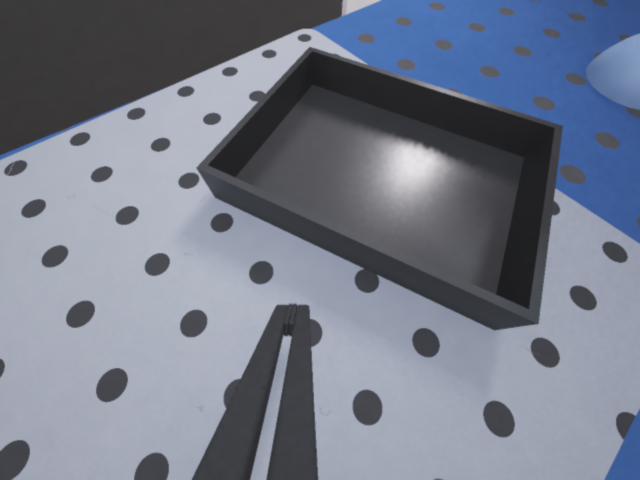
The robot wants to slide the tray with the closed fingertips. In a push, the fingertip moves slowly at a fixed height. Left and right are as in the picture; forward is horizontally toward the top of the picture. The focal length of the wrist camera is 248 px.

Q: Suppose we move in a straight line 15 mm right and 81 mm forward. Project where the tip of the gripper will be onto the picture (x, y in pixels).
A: [326, 163]

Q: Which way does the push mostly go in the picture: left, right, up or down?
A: up

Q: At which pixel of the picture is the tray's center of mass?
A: [382, 169]

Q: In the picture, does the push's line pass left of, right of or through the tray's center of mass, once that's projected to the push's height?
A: Left of it

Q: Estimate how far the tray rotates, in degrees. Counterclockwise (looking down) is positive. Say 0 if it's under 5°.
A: -19
